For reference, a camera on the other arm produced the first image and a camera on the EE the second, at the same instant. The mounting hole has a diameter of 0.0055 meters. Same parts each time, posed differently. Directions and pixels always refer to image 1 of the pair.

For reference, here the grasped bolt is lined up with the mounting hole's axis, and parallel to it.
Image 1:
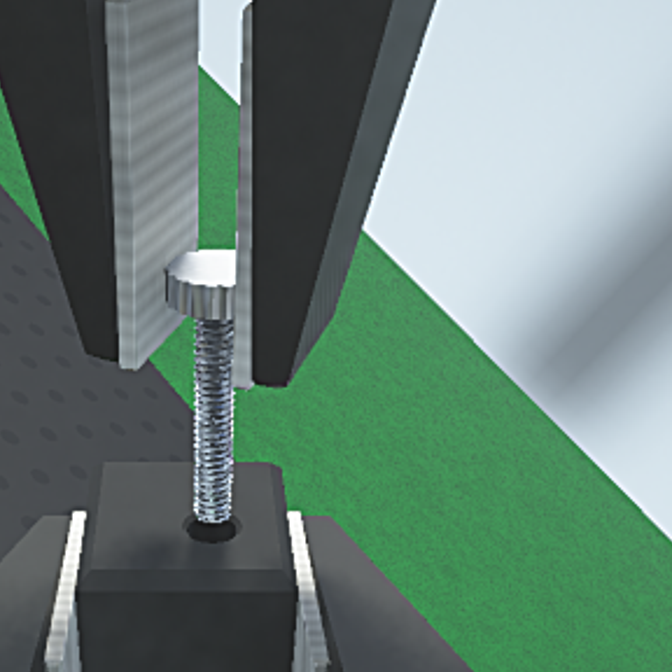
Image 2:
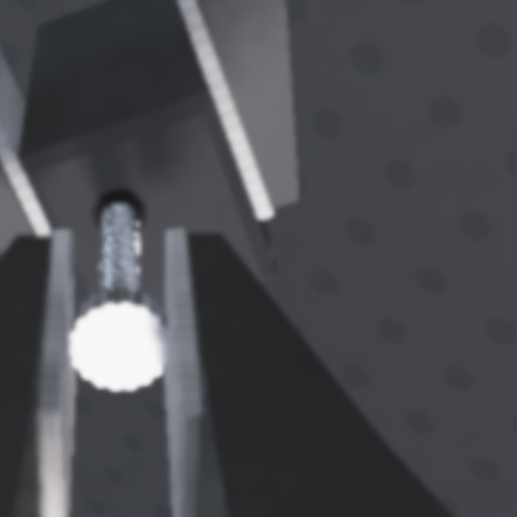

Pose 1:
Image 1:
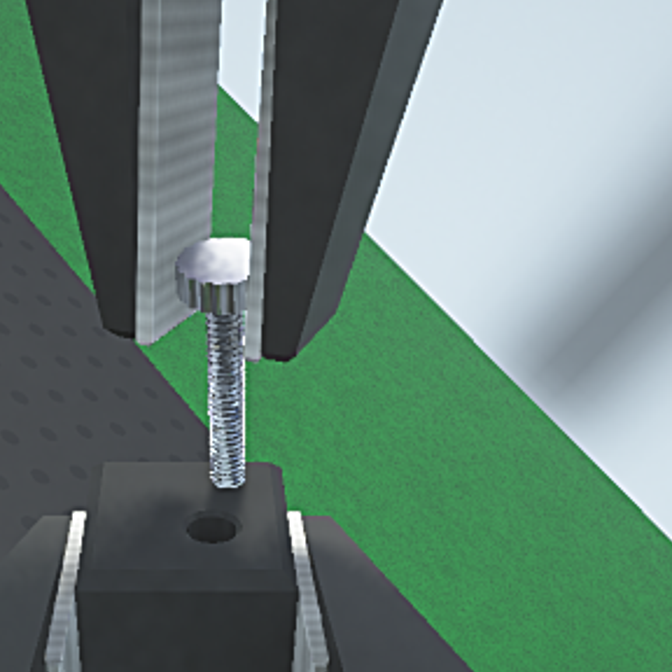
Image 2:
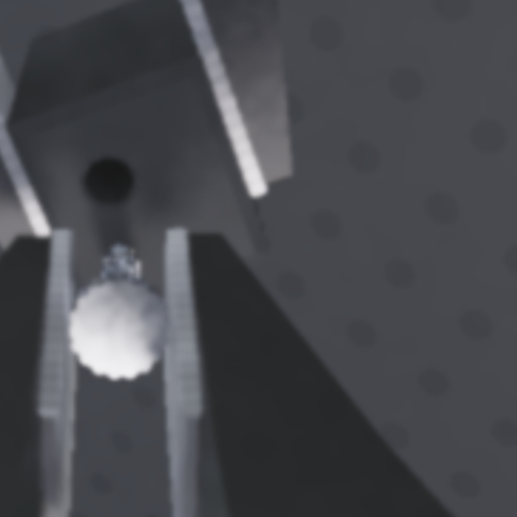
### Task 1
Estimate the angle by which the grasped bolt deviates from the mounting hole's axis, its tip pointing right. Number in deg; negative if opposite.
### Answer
+2.3
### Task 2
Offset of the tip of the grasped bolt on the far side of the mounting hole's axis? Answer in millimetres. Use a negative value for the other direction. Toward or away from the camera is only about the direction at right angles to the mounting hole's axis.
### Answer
+9
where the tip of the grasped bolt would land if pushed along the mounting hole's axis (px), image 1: (228, 482)

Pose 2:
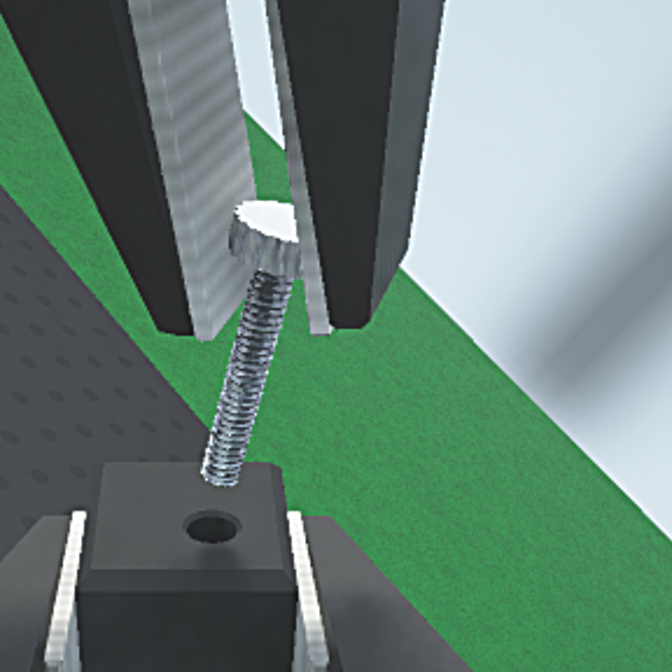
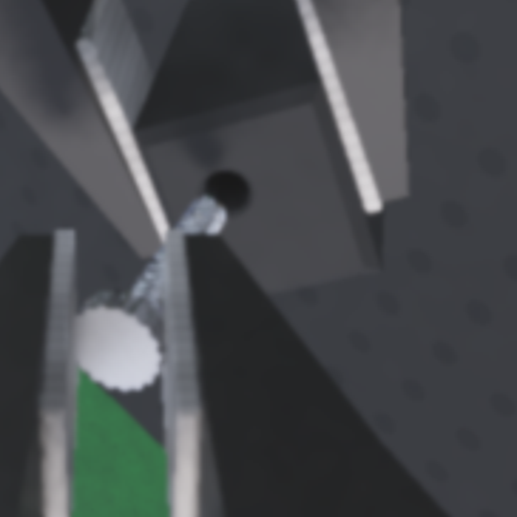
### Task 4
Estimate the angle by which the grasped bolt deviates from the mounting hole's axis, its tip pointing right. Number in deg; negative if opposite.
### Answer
-11.7
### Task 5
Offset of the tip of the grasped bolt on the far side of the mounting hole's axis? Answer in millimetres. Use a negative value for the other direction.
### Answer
-1
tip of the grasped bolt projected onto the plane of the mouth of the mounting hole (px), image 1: (217, 533)

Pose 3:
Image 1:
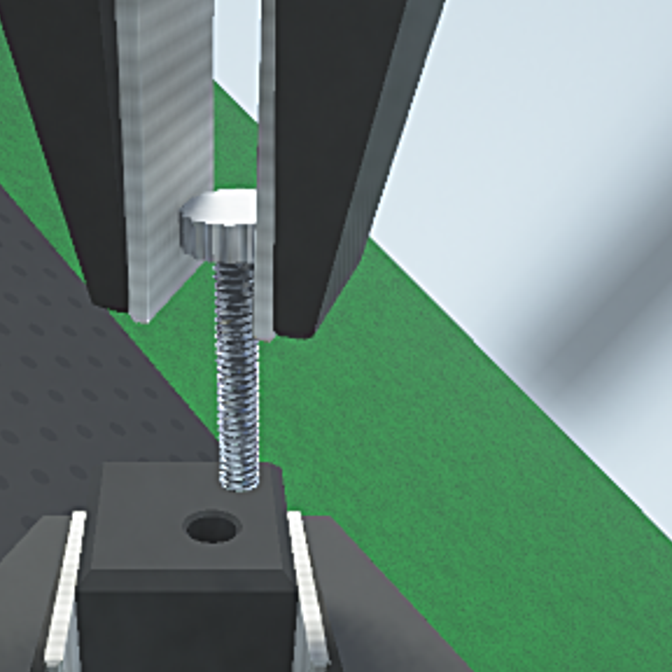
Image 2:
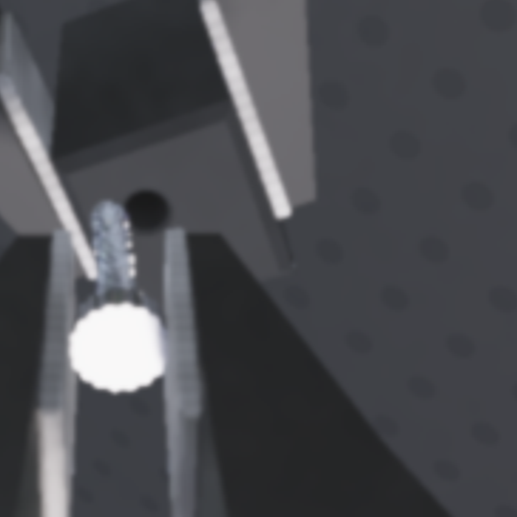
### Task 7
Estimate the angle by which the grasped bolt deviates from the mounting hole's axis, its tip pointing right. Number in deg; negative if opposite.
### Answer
+2.5
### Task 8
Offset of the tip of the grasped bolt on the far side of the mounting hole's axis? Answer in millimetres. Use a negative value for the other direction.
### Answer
-5
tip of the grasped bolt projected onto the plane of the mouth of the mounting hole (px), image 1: (237, 555)

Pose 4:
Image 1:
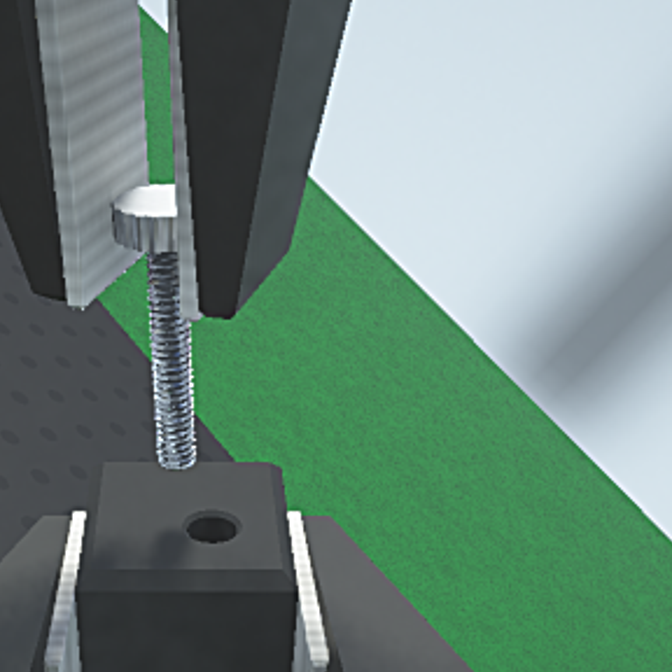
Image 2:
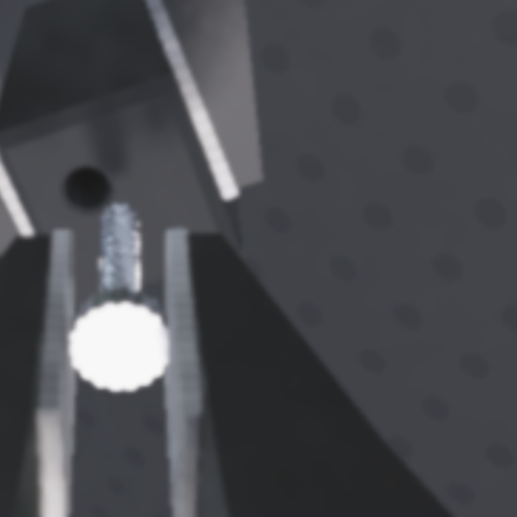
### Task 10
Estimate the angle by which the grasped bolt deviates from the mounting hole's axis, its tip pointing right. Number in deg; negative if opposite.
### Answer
+2.1
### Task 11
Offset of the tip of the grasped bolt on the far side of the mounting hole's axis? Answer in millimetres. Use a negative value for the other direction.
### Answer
+1
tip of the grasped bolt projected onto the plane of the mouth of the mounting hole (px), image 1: (177, 518)

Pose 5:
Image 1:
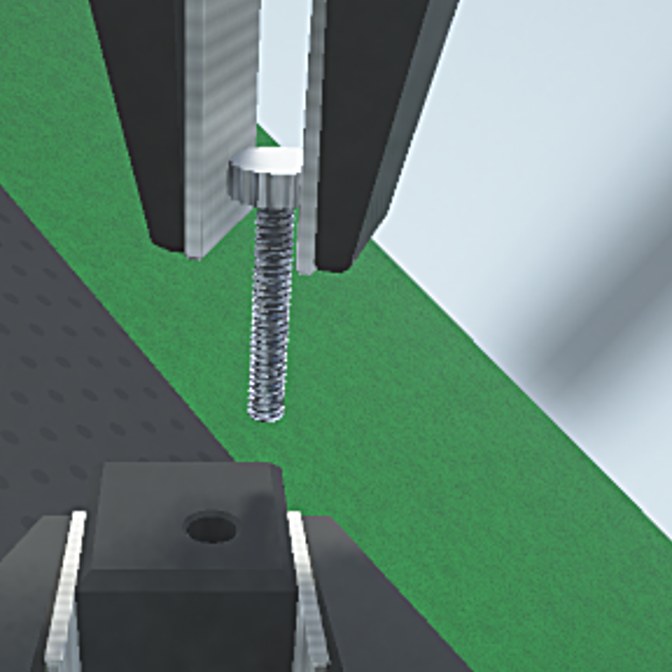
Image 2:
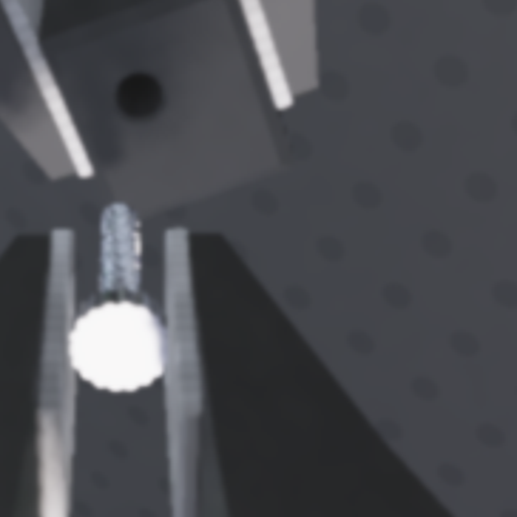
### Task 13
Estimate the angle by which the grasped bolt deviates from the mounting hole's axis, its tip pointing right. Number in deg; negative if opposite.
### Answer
0.0
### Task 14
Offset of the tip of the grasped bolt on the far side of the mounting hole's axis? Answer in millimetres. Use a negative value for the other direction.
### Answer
+10
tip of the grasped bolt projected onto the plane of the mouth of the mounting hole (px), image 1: (262, 480)
